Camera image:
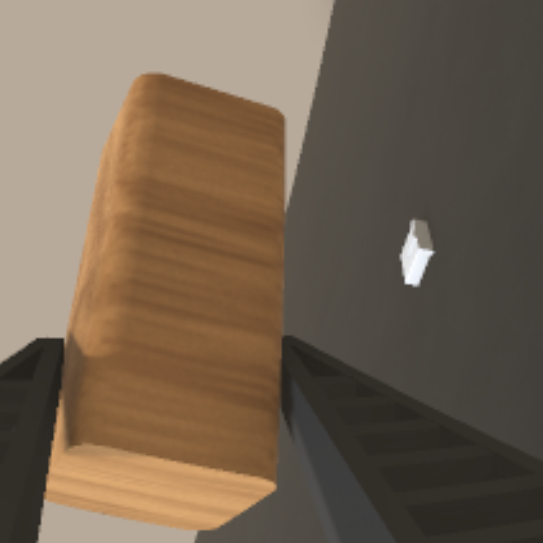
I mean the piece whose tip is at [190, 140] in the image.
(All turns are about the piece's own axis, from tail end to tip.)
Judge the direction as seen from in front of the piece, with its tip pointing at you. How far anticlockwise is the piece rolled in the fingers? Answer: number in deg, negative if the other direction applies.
+17

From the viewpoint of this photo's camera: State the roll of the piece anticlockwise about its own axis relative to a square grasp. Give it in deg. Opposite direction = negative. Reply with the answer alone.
-17

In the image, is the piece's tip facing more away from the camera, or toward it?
away
